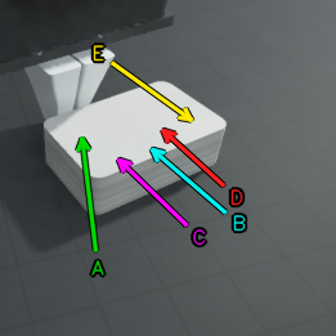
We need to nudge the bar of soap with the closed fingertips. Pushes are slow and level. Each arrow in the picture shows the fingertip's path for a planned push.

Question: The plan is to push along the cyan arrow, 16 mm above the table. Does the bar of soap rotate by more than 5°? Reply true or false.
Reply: false
